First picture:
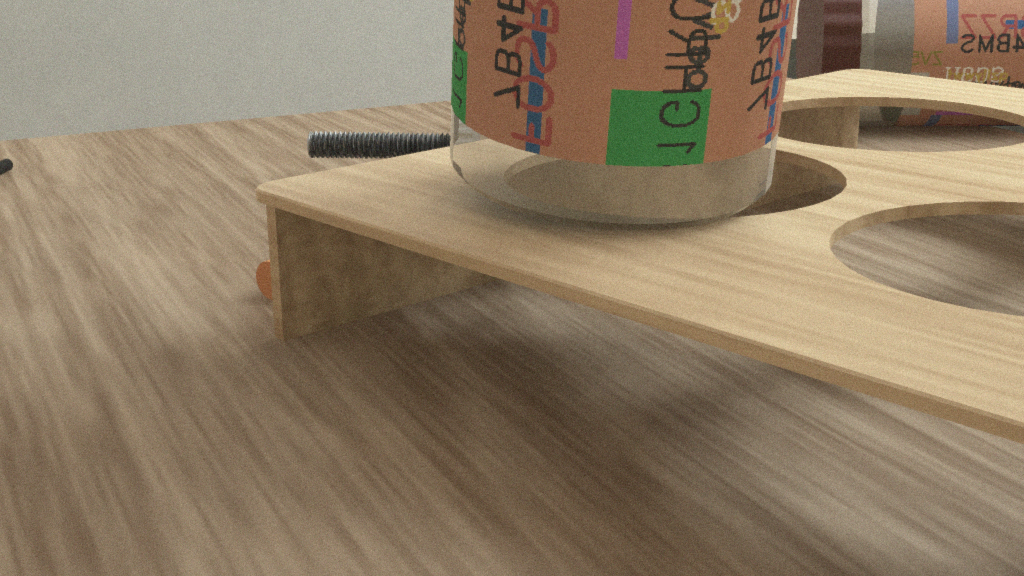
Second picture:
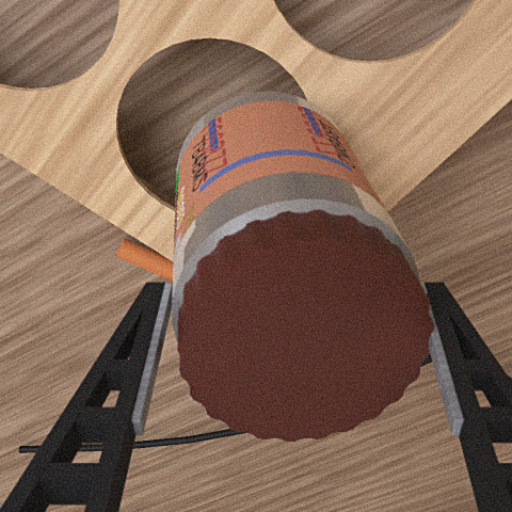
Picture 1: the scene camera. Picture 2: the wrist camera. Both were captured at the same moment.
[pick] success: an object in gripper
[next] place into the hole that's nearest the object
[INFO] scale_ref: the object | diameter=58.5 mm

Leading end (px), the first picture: (609, 171)
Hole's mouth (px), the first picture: (673, 174)
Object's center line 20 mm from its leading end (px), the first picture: (618, 64)
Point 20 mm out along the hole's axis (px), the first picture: (676, 71)
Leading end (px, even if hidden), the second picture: (264, 175)
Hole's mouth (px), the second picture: (216, 138)
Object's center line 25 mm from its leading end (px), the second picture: (272, 208)
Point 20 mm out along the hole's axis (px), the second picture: (210, 166)
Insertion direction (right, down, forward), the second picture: [0.00, -0.58, 0.82]
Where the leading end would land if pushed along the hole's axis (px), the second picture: (264, 169)
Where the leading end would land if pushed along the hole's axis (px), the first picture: (609, 193)
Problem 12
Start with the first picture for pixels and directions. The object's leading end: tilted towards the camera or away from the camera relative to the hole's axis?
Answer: Away
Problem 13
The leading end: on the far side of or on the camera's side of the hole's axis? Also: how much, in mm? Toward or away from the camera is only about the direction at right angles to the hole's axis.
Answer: 15.6 mm to the camera's side
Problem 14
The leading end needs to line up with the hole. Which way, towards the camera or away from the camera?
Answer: Away
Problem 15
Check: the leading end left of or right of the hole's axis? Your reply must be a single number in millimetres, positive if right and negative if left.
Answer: -11.9
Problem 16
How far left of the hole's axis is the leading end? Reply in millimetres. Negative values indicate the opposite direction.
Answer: 11.9
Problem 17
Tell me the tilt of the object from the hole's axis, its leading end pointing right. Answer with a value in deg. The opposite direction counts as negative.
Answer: -3.9
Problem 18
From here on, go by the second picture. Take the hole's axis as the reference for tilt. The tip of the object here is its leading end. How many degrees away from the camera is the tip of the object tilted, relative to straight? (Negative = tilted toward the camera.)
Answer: 5.2°
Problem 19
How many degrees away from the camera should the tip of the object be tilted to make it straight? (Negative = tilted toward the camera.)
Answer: -5.2°
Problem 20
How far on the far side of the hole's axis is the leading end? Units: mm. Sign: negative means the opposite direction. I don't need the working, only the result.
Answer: 9.0
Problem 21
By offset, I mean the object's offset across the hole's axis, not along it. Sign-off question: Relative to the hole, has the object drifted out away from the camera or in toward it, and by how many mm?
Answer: Out away from the camera, 9.0 mm
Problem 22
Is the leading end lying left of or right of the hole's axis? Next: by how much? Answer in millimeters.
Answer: 17.5 mm right
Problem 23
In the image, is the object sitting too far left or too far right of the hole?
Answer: Right
